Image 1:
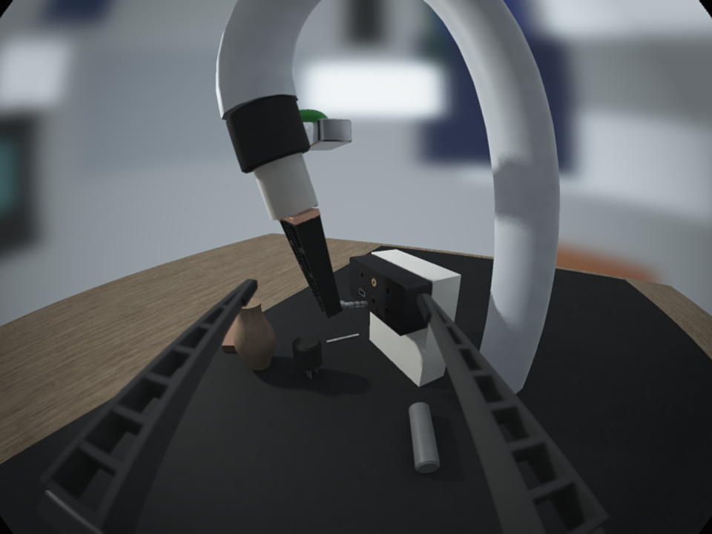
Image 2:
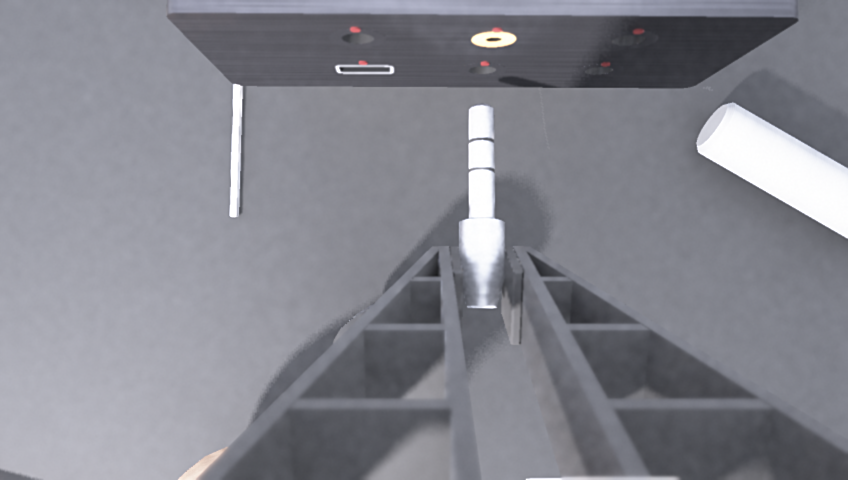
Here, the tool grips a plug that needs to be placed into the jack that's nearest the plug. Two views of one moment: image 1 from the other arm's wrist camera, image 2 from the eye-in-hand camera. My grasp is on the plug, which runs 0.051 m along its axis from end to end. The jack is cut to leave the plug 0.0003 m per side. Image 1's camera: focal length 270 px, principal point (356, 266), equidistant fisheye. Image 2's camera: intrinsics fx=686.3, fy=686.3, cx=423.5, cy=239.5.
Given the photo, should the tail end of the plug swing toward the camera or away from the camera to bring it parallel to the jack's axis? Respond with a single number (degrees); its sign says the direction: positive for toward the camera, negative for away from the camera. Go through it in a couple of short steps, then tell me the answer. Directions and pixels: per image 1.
If it were straight, the plug would be seen about 64° from end-on
It's seen about 62° from end-on
Its tail end leans 64 - 62 = 2° toward the camera, so its tip points away from the camera
=> -2

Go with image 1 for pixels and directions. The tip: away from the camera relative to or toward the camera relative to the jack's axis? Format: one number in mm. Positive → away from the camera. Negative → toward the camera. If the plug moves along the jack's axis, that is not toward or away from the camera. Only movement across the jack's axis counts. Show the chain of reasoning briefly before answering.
Image 1: tip at (366, 303), jack at (373, 301)
Image 2: tip at (481, 106), jack at (482, 70)
Let g be the gap along the axis, d the offset away from image 1's camera, and s the offset downward in image 1
s ≈ 1.1 mm
In image 1 it looks 8.3 mm out along the axis: 0.89 g + 0.46 d = 8.3
In image 2 it looks -0.2 mm across the axis (right is positive): -0.93 d + 0.37 s = -0.2
Solving: g = 9.0 mm, d = 0.7 mm
=> +0.7

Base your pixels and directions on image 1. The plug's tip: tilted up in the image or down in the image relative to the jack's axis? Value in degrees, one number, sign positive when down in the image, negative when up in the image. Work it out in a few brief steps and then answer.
Tip at (366, 303)
30 mm back along its center line: (343, 305)
If it were straight, that would be at (343, 308)
The difference has a component of 3.2 px up in the image
At about 0.89 px/mm, that's 3.2 / 0.89 = 3.6 mm
Its tail end leans asin(3.6 / 30) = 7° that way, so its tip points down in the image
=> +7

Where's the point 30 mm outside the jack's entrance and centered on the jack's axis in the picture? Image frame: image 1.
(350, 306)

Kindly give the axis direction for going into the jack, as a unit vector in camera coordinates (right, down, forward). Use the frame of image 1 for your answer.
[0.90, -0.13, 0.42]

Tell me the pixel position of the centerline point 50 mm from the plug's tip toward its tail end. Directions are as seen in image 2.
(481, 304)

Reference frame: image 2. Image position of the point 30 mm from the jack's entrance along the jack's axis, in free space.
(482, 188)

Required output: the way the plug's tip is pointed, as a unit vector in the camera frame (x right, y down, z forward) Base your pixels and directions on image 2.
[0.01, -0.99, 0.16]

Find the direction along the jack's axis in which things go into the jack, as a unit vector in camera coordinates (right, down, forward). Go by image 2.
[0.00, -1.00, 0.03]

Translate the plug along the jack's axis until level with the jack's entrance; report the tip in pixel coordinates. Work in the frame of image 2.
(481, 71)

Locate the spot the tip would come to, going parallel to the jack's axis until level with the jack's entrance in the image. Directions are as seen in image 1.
(373, 302)

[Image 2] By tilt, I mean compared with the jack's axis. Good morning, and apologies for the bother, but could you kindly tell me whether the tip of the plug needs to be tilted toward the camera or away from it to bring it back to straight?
Toward

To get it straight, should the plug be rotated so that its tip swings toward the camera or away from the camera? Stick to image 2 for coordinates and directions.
Toward the camera
